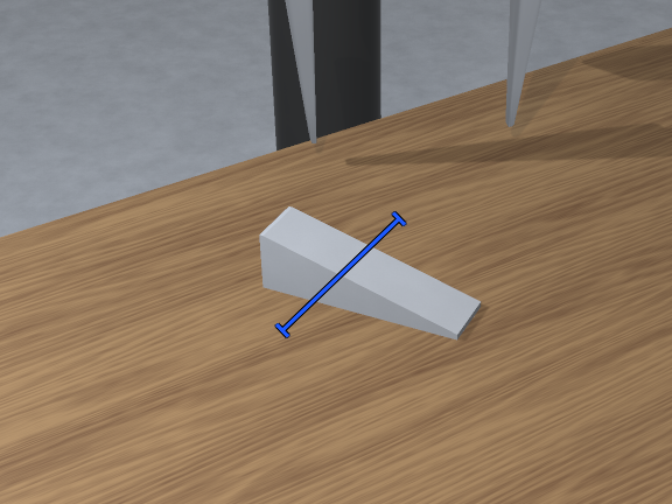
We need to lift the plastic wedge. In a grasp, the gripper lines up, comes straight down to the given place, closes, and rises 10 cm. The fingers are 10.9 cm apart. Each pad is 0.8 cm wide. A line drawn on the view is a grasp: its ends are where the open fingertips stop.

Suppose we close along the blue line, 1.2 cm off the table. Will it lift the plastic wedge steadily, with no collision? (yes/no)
yes
